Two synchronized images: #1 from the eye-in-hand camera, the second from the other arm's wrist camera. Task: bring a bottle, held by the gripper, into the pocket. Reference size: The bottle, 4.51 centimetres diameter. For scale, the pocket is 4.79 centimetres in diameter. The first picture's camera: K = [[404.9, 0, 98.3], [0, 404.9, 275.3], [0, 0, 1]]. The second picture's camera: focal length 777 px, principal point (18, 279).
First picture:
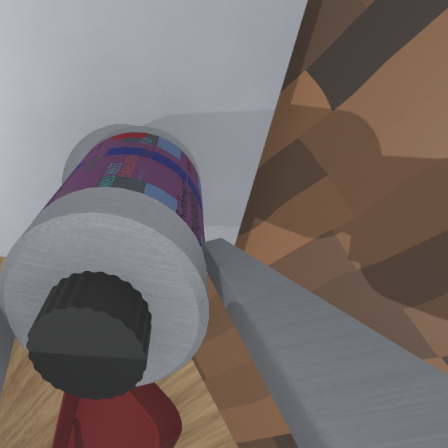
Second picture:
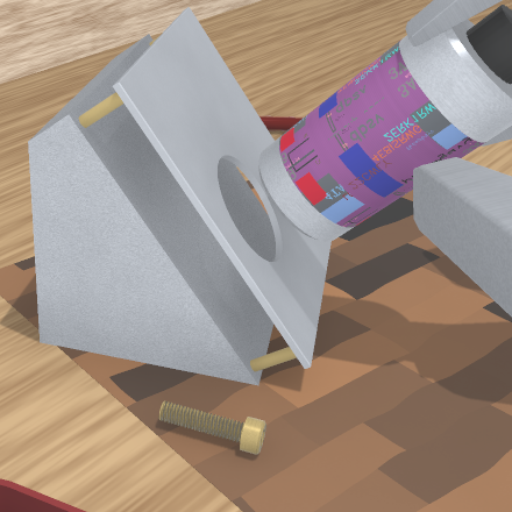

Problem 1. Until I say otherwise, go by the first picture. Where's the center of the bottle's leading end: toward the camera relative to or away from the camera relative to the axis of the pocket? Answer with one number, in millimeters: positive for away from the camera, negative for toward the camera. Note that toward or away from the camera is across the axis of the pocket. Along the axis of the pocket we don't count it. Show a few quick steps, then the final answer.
The first picture: leading end at (138, 187), pocket at (119, 184)
The second picture: leading end at (296, 196), pocket at (250, 207)
Let g be the gap along the axis, d the offset away from the first picture's camera, and s the offset to the right in the first picture
s ≈ 6.8 mm
In the first picture it looks 2.7 mm out along the axis: 0.3 g + 0.95 d - 0.06 s = 2.7
In the second picture it looks 17.5 mm out along the axis: 0.94 g - 0.25 d + 0.23 s = 17.5
Solving: g = 16.4 mm, d = -1.9 mm
=> -1.9

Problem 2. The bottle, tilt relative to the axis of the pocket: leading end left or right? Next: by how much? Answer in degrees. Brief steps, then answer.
Leading end at (138, 187)
50 mm back along its center line: (119, 249)
If it were straight, that would be at (159, 243)
The difference has a component of 39.9 px left
At about 3.73 px/mm, that's 39.9 / 3.73 = 10.7 mm
Its back end leans asin(10.7 / 50) = 12° that way, so its leading end points right
=> Right, 12°

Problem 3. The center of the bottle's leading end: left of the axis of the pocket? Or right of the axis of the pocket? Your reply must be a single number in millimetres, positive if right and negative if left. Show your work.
Leading end at (138, 187), pocket at (119, 184)
Gap along the axis ≈ 16.4 mm
Pushed straight in, it lands at (134, 175)
Its miss has a component of 16.6 px right
Scale that way ≈ 2.45 px/mm
Offset = 16.6 / 2.45 = 6.8 mm
=> 6.8
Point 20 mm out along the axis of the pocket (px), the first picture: (123, 200)
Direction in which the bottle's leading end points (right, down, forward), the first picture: [0.19, -0.52, 0.84]
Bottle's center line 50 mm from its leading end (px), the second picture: (406, 116)
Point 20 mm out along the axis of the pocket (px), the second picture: (296, 185)
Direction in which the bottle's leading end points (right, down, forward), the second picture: [-0.55, 0.49, 0.68]
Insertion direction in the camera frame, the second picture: [-0.71, 0.37, 0.60]
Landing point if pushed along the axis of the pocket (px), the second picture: (259, 213)

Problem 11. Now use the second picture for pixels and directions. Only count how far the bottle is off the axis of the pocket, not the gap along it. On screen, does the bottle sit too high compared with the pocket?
No

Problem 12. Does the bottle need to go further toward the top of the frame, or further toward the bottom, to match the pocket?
Further toward the top

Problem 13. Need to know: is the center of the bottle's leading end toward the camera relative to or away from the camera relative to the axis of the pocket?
Away
